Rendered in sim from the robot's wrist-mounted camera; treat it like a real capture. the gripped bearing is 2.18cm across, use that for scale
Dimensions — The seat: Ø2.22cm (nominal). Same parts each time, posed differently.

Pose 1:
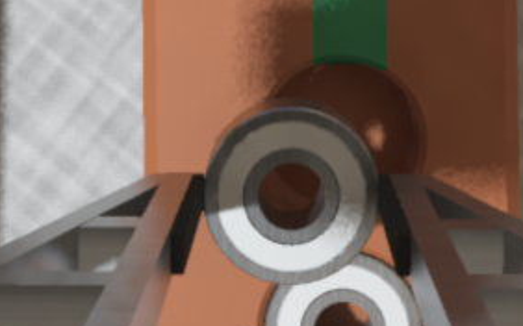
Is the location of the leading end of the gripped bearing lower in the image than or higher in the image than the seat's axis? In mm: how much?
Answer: lower, 4 mm
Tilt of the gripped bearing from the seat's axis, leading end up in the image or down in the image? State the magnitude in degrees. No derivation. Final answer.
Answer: 0 degrees
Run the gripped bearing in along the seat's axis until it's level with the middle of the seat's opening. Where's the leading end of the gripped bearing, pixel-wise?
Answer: (289, 169)
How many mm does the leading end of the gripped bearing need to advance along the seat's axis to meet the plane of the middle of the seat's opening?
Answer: Hard to tell when looking along the axis: probably 0 to 15 mm. A side view would settle it.

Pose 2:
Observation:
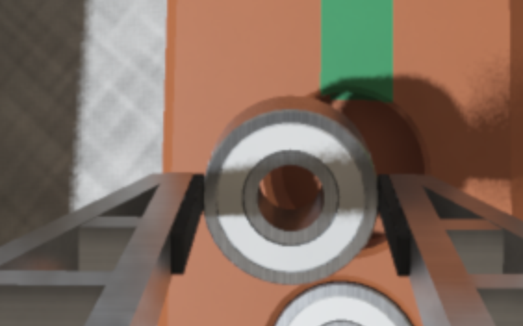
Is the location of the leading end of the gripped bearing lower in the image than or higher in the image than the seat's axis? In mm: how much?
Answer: 0 mm
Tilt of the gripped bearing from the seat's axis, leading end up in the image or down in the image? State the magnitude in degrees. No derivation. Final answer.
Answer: up, 9 degrees
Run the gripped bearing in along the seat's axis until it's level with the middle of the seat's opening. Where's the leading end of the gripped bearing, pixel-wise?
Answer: (305, 169)
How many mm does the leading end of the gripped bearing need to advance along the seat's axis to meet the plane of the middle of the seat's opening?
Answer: Hard to tell when looking along the axis: probably 4 to 20 mm. A side view would settle it.
